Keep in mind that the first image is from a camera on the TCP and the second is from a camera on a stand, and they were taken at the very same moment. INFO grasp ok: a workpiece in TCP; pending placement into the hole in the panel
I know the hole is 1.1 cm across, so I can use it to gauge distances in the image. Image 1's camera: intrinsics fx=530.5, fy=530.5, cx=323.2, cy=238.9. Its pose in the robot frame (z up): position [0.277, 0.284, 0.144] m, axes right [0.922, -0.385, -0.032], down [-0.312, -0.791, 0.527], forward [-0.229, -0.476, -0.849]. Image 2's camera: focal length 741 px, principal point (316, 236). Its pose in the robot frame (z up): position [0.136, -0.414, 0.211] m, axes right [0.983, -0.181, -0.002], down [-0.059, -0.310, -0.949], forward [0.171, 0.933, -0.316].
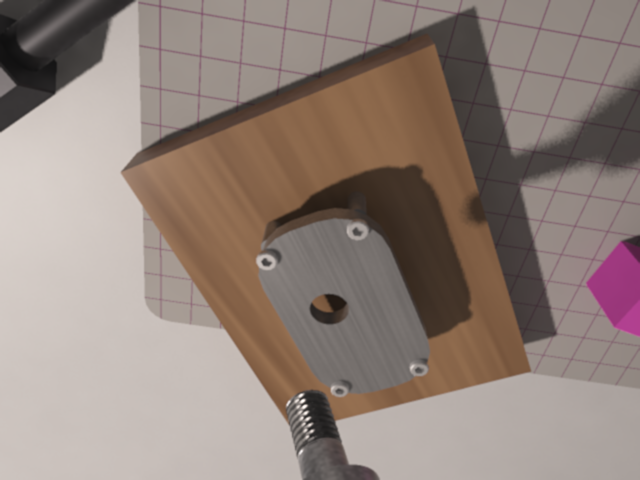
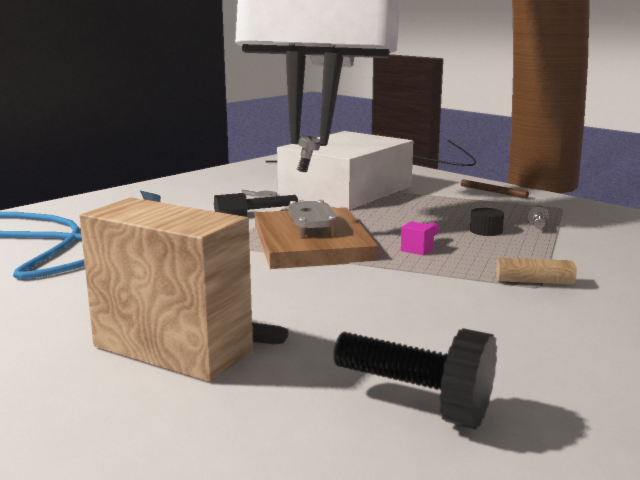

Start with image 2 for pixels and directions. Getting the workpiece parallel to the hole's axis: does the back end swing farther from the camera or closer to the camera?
Farther
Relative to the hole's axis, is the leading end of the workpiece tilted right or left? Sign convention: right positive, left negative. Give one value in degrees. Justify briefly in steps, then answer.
Leading end at (301, 170)
20 mm back along its center line: (307, 148)
If it were straight, that would be at (301, 147)
The difference has a component of 6.2 px right
At about 1.18 px/mm, that's 6.2 / 1.18 = 5.3 mm
Its back end leans asin(5.3 / 20) = 15° that way, so its leading end points left
Answer: -15
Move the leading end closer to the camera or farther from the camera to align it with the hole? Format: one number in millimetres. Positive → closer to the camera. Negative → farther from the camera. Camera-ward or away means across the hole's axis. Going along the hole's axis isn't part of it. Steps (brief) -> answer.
Image 2: leading end at (301, 170), hole at (306, 209)
Image 1: leading end at (306, 404), hole at (329, 309)
Let g be the gap along the axis, d the offset away from image 2's camera, and s the offset to the right in image 2
s ≈ -3.8 mm
In image 2 it looks 33.6 mm out along the axis: 0.96 g + 0.28 d = 33.6
In image 1 it looks 21.1 mm out along the axis: 0.63 g - 0.75 d - 0.19 s = 21.1
Solving: g = 34.5 mm, d = 1.8 mm
Answer: 1.8
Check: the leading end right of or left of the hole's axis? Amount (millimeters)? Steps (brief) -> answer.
Leading end at (301, 170), hole at (306, 209)
Gap along the axis ≈ 34.5 mm
Pushed straight in, it lands at (302, 209)
Its miss has a component of 4.4 px left
Scale that way ≈ 1.14 px/mm
Offset = 4.4 / 1.14 = 3.9 mm
Answer: Left, 3.9 mm
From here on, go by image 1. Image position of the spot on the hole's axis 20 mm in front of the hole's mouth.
(327, 361)
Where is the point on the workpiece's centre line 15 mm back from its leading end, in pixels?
(323, 462)
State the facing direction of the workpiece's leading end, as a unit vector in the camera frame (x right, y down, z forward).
[-0.24, -0.53, 0.81]
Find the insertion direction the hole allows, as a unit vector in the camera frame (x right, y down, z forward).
[0.03, -0.53, 0.85]
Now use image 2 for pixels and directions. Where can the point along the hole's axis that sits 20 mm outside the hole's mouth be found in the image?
(306, 187)
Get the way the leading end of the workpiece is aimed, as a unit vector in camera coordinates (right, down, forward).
[-0.26, 0.89, 0.38]
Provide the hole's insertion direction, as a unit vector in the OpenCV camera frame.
[0.00, 0.95, 0.32]
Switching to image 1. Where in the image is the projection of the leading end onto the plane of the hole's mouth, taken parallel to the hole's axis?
(314, 306)
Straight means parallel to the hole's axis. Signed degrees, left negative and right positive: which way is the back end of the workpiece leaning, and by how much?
+16°
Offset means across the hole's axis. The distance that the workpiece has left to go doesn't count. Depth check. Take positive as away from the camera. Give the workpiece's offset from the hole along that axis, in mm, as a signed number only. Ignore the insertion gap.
-0.9
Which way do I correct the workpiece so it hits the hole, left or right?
right
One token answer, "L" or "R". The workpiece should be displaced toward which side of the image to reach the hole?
R
